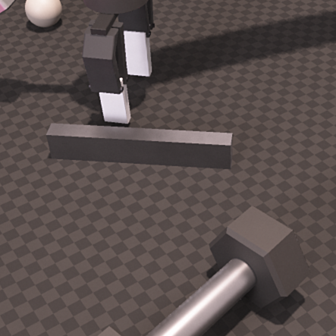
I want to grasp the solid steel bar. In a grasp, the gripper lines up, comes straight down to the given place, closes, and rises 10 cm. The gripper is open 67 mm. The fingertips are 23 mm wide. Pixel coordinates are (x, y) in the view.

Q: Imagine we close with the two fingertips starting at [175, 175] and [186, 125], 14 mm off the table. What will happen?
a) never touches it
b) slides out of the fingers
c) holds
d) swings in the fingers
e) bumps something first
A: c
